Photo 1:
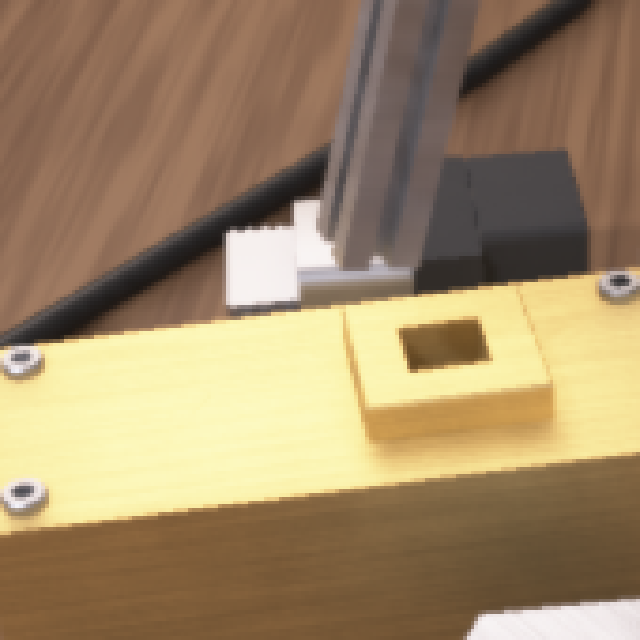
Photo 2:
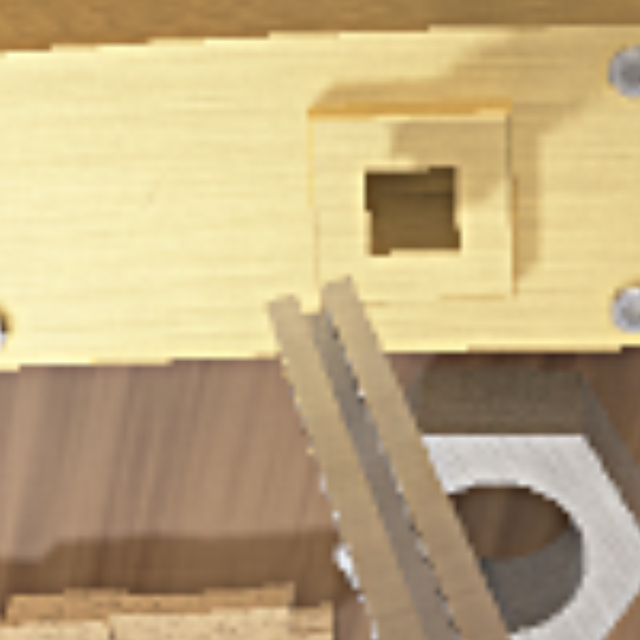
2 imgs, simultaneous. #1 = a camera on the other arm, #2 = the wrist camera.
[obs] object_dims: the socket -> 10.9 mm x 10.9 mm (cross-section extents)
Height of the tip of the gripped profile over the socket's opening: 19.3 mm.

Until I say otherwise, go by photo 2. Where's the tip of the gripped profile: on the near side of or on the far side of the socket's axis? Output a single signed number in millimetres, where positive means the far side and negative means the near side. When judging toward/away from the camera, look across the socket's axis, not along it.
+8.0
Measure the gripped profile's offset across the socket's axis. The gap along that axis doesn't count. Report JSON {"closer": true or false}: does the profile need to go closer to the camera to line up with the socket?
{"closer": true}
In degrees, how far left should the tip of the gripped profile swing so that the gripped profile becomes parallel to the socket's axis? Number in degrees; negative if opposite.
-14
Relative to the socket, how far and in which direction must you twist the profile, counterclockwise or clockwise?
Twist it 11° clockwise.
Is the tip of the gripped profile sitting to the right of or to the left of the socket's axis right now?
left
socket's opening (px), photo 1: [444, 344]
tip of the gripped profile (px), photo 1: [366, 248]
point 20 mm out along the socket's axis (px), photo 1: [437, 209]
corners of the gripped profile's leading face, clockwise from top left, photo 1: [315, 227], [391, 227], [418, 269], [340, 270]
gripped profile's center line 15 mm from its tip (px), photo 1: [390, 139]
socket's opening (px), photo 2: [412, 211]
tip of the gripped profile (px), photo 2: [318, 327]
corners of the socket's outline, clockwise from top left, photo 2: [363, 170], [456, 167], [460, 252], [369, 255]
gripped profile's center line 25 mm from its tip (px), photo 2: [357, 428]
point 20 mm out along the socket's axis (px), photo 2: [403, 278]
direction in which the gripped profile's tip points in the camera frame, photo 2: [-0.24, -0.55, 0.80]
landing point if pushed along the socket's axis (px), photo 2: [333, 260]
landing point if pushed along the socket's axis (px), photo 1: [375, 379]
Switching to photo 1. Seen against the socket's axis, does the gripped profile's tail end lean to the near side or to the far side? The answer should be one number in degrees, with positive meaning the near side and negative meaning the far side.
-1
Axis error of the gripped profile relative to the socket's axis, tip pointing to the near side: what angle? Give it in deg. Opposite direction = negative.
+1
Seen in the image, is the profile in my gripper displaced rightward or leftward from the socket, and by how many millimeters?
Leftward, 9.0 mm
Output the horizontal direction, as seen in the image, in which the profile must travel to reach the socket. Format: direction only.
right
